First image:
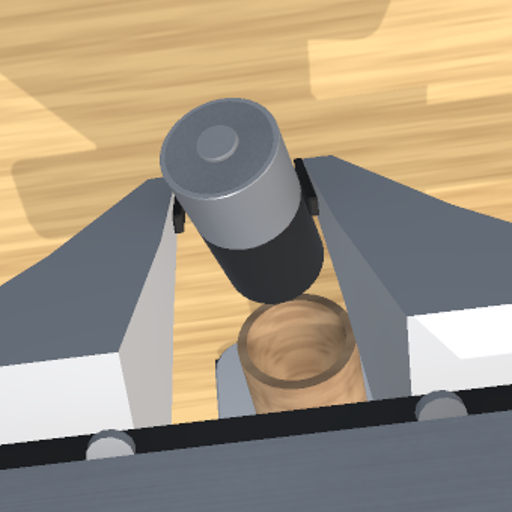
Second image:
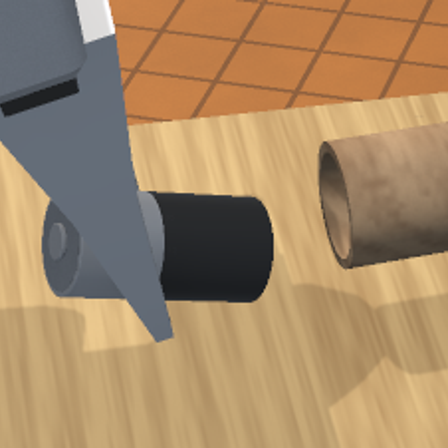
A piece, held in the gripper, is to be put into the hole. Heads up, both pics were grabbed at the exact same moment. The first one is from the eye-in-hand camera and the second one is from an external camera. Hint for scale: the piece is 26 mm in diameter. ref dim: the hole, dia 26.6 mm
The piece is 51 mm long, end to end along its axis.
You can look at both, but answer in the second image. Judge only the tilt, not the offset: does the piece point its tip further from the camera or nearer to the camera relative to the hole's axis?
further

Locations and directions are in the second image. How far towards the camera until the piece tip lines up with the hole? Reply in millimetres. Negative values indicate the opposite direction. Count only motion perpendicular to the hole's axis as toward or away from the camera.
4.1

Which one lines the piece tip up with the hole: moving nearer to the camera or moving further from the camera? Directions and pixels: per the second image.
nearer

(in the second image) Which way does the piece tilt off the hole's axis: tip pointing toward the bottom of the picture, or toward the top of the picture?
down

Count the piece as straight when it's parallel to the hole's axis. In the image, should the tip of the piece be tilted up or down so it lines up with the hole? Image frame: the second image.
up

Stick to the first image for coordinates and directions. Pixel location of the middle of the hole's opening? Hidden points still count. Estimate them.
x=295, y=338

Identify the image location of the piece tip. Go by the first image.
x=274, y=257

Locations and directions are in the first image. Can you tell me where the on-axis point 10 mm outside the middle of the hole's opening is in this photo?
x=289, y=312

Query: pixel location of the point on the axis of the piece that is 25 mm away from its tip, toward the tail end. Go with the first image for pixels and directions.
x=249, y=207

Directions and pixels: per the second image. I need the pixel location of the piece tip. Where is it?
x=251, y=249

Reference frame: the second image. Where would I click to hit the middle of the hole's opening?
x=335, y=205

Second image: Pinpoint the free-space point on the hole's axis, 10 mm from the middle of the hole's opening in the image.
x=296, y=212

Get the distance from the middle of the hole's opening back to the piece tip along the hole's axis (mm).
21.8

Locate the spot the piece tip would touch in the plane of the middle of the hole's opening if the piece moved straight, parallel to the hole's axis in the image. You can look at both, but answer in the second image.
x=336, y=235

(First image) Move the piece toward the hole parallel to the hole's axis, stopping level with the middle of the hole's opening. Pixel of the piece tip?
x=288, y=315
